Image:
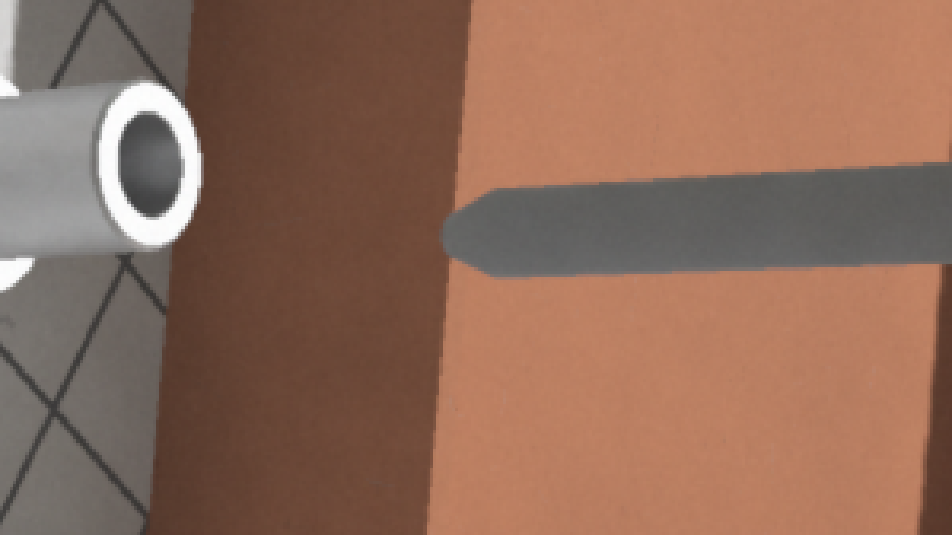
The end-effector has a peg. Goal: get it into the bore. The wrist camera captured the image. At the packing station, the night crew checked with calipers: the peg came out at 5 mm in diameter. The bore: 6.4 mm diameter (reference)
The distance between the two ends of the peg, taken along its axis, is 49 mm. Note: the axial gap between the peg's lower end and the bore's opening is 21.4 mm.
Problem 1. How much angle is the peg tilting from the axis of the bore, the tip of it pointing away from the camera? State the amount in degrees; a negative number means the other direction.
-0.1
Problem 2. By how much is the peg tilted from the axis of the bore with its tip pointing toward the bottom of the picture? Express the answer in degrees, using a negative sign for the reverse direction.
-1.0
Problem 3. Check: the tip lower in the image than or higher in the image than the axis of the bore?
lower
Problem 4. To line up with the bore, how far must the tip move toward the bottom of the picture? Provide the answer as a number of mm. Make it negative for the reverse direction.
-6
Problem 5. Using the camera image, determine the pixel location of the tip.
(453,235)
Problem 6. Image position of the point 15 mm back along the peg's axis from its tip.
(692,224)
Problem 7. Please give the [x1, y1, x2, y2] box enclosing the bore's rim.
[117, 112, 182, 217]
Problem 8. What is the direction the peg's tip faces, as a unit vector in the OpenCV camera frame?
[-0.75, -0.08, 0.66]
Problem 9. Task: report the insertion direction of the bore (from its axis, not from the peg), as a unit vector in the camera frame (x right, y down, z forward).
[-0.74, -0.06, 0.67]
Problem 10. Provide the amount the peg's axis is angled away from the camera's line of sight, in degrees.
56.8
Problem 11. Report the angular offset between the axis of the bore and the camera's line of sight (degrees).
50.8
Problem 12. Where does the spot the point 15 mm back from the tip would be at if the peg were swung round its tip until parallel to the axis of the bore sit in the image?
(692,219)
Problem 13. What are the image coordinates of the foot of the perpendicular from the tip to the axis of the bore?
(445,136)
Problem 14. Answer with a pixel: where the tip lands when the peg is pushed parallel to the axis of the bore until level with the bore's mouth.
(159,255)
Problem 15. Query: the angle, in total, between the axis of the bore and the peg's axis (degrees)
1.1
